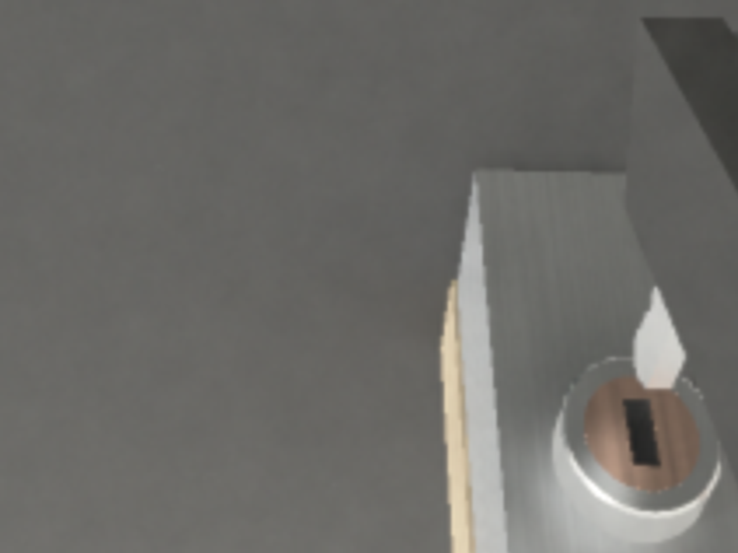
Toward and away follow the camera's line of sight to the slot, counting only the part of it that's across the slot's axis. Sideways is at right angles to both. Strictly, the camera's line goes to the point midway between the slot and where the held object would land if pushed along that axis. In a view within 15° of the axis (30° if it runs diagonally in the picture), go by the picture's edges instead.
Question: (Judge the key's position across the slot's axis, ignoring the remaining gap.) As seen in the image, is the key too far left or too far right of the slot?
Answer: Too far left
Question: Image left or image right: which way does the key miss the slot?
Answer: Image left
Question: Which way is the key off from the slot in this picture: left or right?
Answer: left
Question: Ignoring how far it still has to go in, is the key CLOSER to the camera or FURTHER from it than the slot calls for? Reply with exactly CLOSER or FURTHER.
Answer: FURTHER
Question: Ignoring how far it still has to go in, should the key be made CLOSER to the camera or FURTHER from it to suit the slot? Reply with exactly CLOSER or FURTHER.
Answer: CLOSER
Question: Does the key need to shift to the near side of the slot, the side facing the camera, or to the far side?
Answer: near
